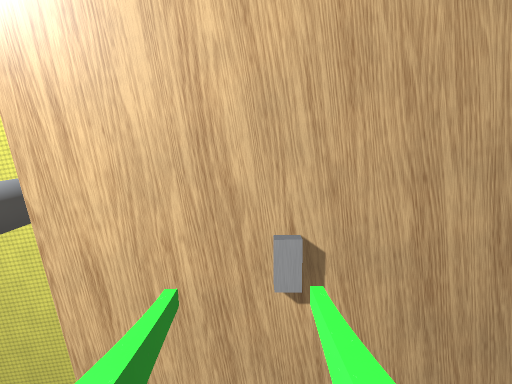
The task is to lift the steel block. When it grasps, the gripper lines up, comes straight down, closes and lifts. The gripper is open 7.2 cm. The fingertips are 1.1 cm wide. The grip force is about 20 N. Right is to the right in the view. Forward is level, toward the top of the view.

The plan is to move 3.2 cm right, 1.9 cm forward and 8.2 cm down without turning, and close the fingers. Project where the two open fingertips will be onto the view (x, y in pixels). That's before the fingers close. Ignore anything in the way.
(243, 223) and (332, 221)

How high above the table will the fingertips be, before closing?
0.4 cm

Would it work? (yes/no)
no
